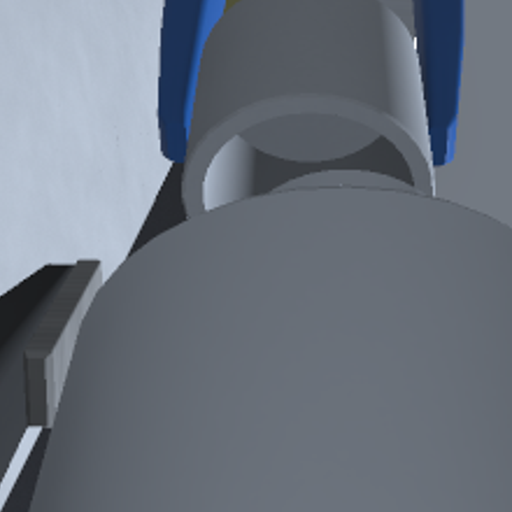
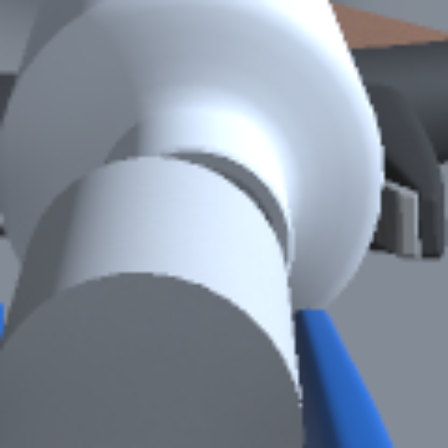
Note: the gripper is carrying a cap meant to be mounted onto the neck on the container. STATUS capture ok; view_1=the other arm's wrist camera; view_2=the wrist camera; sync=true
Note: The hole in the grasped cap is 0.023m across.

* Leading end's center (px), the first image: (309, 196)
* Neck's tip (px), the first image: (346, 248)
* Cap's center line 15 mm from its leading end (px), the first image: (310, 112)
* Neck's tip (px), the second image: (192, 246)
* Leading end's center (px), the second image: (154, 286)
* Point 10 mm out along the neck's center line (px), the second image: (194, 297)
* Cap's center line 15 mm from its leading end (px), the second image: (146, 374)
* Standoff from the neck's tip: 7.4 mm
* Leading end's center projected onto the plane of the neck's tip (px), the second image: (154, 249)
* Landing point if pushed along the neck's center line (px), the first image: (306, 244)
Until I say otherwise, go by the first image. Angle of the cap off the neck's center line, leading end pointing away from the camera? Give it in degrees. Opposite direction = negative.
0
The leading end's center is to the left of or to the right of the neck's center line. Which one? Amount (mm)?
Left, 4.1 mm
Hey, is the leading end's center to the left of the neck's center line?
Yes
